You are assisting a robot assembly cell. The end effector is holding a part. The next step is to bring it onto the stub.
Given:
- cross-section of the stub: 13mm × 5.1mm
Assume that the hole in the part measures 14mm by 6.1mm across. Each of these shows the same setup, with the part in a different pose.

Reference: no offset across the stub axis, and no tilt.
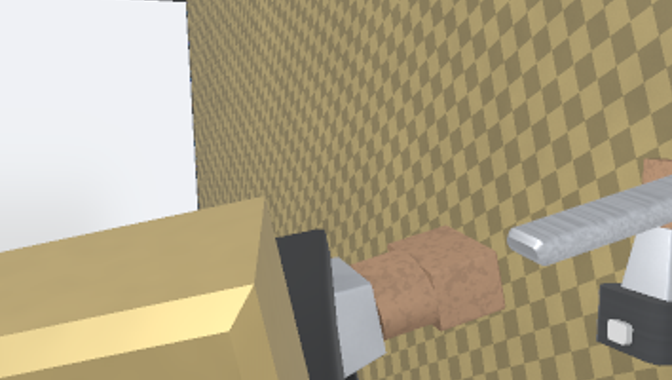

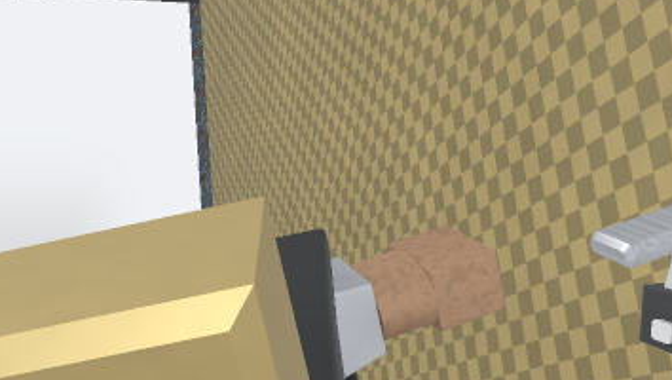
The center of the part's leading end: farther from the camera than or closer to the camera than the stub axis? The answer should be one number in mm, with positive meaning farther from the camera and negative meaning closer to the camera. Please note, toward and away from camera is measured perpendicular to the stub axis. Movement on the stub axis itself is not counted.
-3.5

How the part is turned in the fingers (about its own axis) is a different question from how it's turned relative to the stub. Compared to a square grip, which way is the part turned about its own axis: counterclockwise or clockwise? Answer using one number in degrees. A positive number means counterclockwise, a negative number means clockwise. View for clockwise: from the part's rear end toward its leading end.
0.0

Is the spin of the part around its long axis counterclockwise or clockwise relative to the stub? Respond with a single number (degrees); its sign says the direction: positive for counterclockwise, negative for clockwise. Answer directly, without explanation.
0.0

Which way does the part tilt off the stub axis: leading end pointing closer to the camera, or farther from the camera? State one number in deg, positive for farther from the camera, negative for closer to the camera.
0.0
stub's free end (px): (607, 251)
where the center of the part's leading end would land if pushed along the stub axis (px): (605, 220)

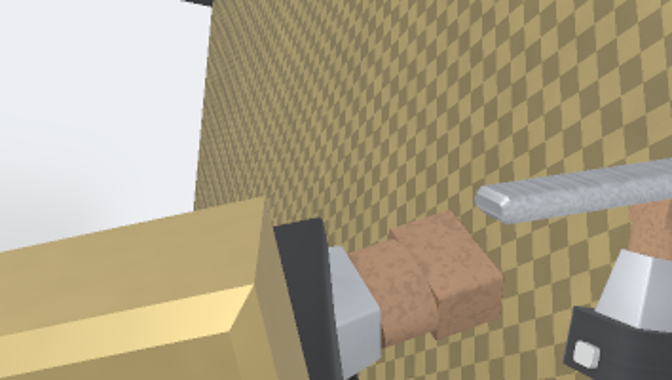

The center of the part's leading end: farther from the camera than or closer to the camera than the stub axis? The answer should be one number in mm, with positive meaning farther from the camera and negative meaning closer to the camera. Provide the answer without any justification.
3.6

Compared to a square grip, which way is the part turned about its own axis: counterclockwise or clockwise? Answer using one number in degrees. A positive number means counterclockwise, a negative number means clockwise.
-25.8

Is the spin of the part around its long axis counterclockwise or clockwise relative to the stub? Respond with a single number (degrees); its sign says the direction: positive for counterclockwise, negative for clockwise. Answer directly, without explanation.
-25.8
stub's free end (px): (488, 205)
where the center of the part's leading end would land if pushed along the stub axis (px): (489, 260)

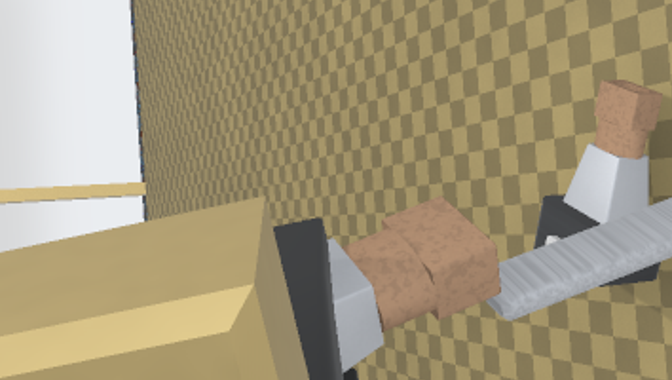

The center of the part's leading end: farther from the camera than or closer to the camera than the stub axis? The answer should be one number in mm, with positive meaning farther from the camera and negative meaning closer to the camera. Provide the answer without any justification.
-7.3

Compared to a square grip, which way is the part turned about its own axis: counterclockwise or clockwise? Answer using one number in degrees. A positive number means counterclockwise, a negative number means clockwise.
-15.3

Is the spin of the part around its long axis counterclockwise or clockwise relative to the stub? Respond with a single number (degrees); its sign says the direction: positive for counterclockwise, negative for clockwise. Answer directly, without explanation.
0.4

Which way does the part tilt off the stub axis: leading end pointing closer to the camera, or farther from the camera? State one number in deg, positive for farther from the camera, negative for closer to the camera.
-1.0
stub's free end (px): (487, 297)
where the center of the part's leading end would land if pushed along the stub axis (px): (480, 239)

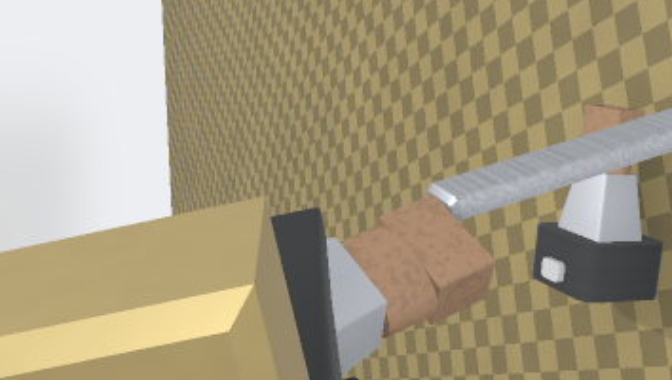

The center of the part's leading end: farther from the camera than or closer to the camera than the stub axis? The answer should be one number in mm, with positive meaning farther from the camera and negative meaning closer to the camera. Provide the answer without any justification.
-7.3

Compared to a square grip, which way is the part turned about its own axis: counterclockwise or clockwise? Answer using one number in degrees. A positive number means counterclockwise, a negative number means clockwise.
-31.8

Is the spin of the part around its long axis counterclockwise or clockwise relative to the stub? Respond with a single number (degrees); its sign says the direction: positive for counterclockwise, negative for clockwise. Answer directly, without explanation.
-26.3

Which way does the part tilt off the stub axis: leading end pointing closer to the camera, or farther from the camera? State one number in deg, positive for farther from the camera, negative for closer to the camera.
7.9
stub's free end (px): (439, 203)
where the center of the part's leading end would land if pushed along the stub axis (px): (468, 242)
